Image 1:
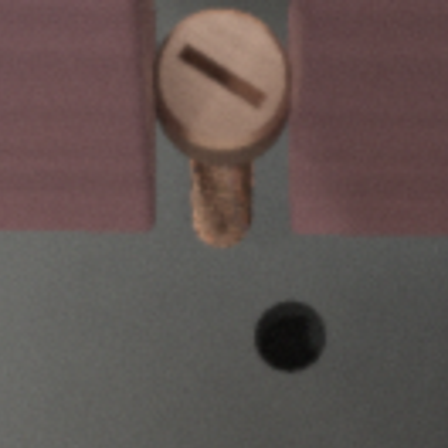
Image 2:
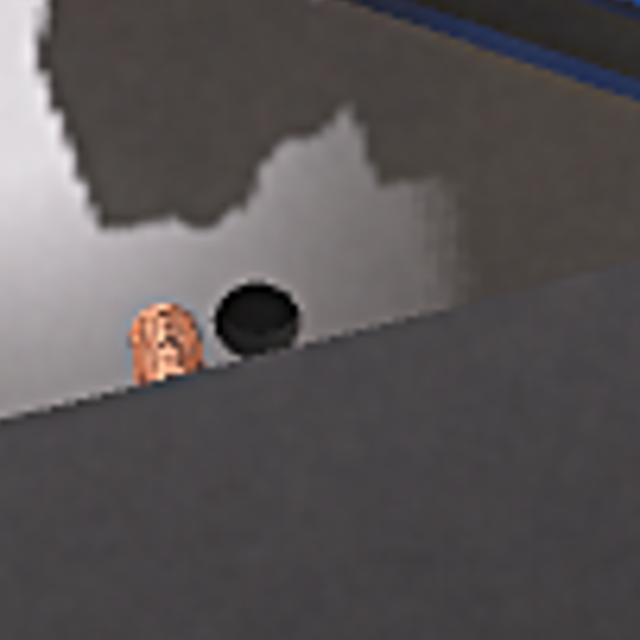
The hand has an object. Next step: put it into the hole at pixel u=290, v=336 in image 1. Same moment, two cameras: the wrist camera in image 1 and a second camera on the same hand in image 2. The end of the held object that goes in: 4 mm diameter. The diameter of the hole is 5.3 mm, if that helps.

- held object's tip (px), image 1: (222, 219)
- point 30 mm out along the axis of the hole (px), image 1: (248, 182)
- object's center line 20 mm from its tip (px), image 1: (222, 98)
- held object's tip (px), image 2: (165, 333)
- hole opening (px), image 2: (257, 321)
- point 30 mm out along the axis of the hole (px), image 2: (236, 585)
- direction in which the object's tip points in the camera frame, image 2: [-0.06, -0.49, 0.87]
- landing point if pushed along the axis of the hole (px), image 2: (175, 258)
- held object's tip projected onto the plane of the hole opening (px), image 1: (238, 267)
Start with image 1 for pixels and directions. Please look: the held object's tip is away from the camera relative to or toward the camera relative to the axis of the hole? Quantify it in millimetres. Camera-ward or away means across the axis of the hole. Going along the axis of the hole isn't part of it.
away, 6 mm
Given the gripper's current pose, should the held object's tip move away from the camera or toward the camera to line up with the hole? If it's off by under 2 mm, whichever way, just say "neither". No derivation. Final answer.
toward
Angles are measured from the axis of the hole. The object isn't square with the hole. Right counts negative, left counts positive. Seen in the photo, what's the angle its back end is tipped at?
-6°
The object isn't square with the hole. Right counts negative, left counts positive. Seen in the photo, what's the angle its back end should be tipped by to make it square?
6°
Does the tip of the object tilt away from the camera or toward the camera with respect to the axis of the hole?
away
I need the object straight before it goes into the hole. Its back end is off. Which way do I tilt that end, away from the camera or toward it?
Away from the camera.
